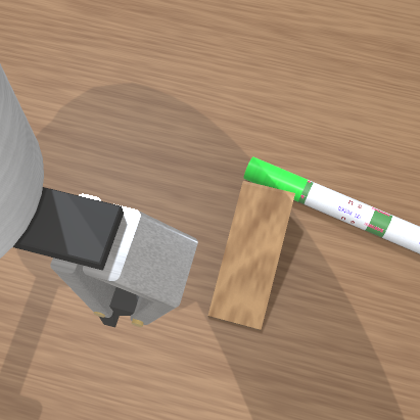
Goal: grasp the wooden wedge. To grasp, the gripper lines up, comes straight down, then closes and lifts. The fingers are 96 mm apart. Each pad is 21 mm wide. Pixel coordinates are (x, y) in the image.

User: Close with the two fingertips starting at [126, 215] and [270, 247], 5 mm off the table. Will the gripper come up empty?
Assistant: Yes
